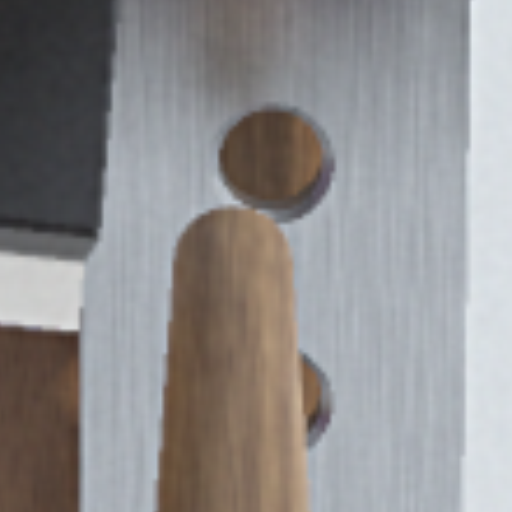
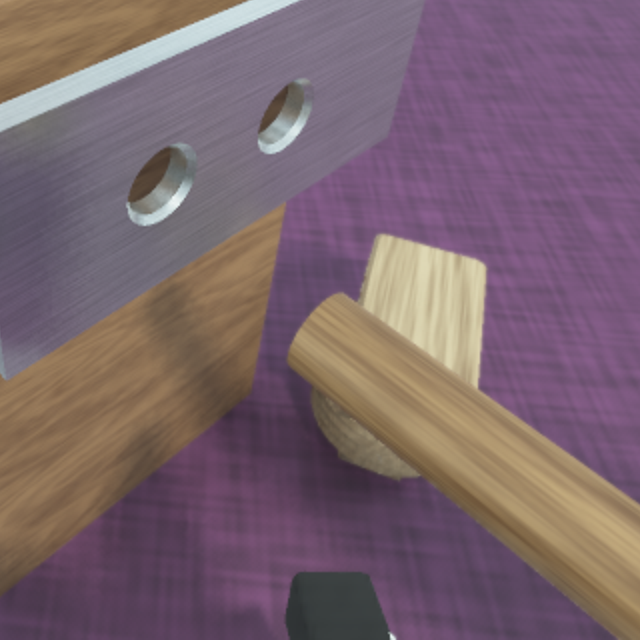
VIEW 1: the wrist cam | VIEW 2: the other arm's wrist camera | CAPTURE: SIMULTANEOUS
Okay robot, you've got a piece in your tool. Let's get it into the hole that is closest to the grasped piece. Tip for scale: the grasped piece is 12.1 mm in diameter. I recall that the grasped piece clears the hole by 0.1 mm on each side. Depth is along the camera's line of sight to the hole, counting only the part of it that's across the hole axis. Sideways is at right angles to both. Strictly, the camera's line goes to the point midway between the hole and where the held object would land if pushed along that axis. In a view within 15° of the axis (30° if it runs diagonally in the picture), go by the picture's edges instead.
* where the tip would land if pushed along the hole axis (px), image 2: (159, 208)
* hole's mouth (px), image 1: (271, 164)
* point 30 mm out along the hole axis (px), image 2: (319, 299)
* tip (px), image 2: (317, 330)
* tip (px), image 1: (232, 263)
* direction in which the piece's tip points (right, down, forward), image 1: [0.00, -0.13, 0.99]
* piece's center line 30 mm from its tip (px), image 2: (541, 502)
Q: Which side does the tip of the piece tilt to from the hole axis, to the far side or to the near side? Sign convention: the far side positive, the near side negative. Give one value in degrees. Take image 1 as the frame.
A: 0
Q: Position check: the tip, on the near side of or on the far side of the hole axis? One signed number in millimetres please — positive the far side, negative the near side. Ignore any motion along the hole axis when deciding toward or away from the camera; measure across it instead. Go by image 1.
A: -0.8
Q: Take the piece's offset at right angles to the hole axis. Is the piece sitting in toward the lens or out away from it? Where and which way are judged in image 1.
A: in
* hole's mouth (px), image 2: (163, 185)
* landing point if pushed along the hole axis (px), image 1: (232, 158)
